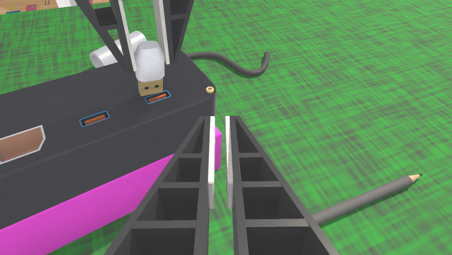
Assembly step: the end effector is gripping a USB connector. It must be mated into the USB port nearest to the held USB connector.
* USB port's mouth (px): (157, 97)
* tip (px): (150, 91)
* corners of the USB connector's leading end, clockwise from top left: (138, 90), (160, 86), (163, 92), (140, 96)
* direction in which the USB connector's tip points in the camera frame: [-0.17, 0.59, 0.79]
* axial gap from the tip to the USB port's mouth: 1 mm
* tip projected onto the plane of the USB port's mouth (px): (151, 92)
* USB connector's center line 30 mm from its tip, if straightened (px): (141, 41)
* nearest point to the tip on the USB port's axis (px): (157, 95)
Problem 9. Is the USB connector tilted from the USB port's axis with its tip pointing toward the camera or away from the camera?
away
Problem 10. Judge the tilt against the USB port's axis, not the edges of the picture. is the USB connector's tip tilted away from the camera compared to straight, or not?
yes
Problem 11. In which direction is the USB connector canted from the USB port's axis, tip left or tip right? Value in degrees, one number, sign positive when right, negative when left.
-5
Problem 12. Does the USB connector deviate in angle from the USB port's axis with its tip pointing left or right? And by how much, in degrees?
left, 5°
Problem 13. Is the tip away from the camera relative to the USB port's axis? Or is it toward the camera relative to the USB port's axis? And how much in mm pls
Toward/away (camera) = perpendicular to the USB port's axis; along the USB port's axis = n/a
away, 4 mm
